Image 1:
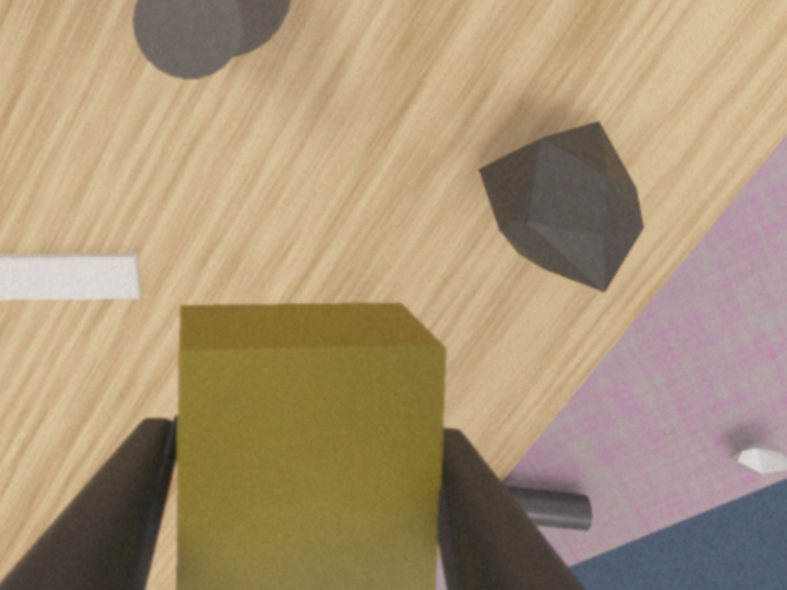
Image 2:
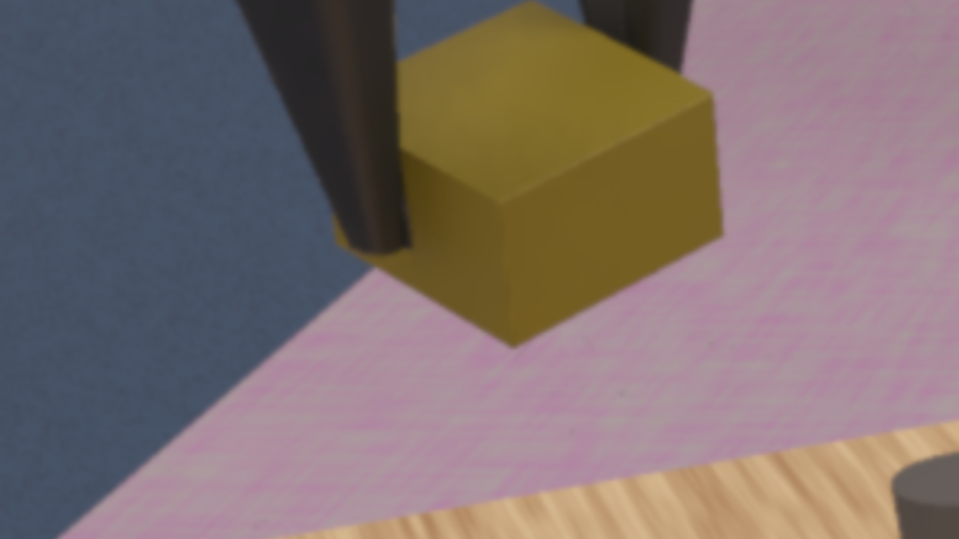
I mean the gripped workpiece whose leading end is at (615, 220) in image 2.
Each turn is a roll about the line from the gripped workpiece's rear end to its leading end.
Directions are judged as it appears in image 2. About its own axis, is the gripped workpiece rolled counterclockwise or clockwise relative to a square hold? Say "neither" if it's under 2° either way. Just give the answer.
Counterclockwise
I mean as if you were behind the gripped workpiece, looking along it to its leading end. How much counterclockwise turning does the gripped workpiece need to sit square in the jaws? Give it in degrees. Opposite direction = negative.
+9
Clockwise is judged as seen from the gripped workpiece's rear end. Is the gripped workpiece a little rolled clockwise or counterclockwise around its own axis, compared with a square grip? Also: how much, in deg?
Clockwise, 9°
